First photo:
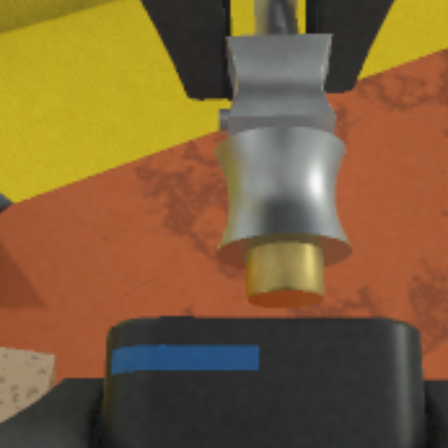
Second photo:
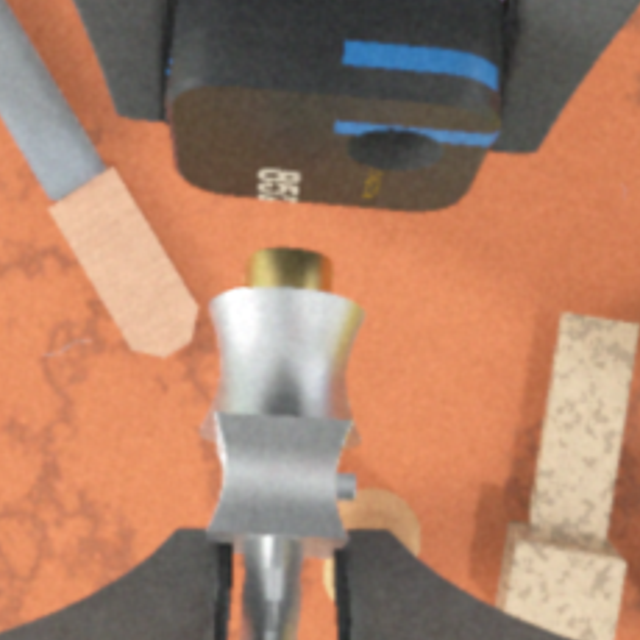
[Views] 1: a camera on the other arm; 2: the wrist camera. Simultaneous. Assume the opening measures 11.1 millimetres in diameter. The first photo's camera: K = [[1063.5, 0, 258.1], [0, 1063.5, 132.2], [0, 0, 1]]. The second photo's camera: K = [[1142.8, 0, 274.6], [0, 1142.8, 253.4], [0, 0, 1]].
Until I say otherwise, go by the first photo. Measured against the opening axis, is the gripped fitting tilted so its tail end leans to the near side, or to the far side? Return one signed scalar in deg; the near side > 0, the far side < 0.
0

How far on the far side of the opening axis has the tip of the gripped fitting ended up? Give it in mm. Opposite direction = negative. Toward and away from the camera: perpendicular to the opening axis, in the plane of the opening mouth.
+15.3
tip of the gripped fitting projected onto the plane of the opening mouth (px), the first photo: (286, 364)

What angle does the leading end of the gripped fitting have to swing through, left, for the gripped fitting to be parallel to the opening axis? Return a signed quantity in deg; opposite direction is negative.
+2

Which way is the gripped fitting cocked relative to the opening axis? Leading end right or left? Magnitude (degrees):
right, 2°
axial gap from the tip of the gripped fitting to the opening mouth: 8.7 mm
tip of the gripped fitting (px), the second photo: (289, 261)
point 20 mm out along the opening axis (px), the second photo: (384, 322)
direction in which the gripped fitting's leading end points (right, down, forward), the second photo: [0.06, -0.94, 0.33]
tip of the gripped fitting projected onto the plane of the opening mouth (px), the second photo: (295, 194)
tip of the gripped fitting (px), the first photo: (285, 299)
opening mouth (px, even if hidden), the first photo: (201, 339)
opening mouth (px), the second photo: (394, 150)
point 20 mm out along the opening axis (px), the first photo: (205, 182)
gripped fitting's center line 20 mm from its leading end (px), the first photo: (280, 163)
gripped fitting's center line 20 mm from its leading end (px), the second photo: (280, 423)

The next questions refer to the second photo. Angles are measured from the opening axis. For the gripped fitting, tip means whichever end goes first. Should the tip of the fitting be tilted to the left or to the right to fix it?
The tip should be tilted to the right.

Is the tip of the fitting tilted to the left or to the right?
The tip is tilted to the left.
